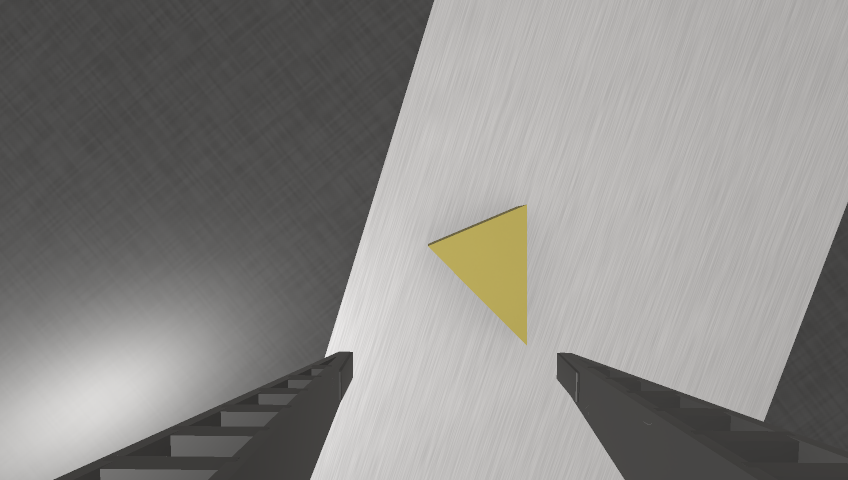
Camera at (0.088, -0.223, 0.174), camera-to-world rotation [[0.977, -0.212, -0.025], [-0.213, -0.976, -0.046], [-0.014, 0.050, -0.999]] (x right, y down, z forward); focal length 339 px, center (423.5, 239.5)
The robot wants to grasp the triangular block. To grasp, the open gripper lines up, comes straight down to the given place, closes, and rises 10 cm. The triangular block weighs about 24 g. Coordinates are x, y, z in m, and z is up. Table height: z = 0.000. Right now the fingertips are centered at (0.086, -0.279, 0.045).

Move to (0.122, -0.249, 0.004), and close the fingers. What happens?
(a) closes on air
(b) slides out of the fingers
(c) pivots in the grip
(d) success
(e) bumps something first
d

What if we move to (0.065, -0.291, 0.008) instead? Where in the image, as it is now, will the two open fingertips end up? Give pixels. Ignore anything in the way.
(333, 363) and (490, 364)

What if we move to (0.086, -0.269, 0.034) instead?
(353, 330) and (541, 330)

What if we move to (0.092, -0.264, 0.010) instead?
(374, 302) and (535, 303)

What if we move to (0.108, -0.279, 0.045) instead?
(408, 352) and (613, 354)

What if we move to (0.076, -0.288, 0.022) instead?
(347, 365) and (519, 367)

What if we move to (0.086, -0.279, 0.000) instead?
(371, 328) and (523, 329)

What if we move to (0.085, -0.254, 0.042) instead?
(339, 299) and (538, 300)
